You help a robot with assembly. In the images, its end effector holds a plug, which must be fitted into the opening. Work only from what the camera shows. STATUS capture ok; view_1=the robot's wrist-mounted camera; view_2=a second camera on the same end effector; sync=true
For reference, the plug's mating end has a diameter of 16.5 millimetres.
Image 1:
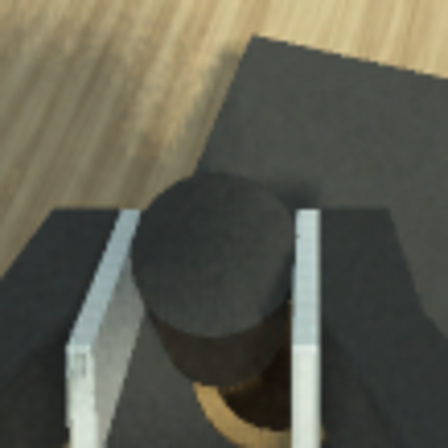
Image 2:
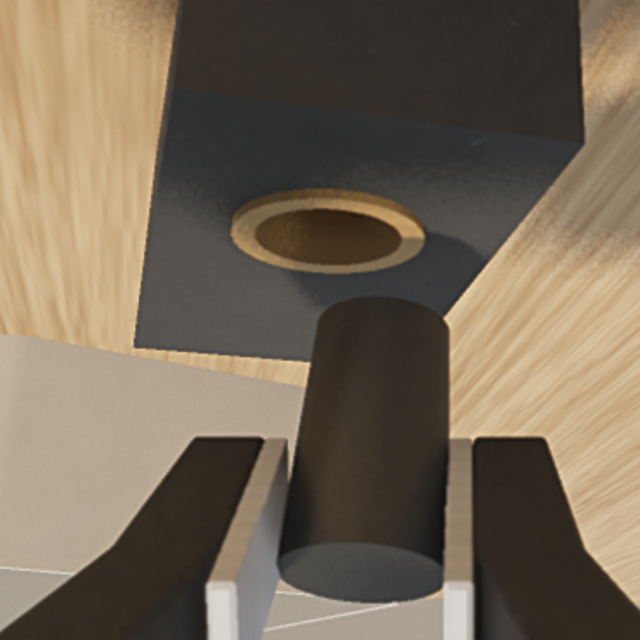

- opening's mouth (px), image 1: (279, 364)
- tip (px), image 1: (222, 324)
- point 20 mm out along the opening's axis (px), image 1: (276, 290)
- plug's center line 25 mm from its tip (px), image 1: (215, 260)
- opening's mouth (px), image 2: (328, 238)
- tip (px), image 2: (383, 331)
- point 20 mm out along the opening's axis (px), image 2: (319, 405)
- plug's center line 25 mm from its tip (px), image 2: (364, 545)
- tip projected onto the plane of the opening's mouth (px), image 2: (386, 238)
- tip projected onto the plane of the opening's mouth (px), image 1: (227, 364)
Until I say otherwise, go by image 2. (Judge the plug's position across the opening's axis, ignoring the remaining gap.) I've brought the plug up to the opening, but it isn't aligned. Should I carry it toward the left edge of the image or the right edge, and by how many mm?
The left edge, 6.8 mm
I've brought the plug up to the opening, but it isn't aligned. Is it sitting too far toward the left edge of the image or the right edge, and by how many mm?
The right edge, 6.8 mm
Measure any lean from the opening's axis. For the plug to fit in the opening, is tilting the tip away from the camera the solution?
No
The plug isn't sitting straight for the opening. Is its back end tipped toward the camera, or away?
Toward
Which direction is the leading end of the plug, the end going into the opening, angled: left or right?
right
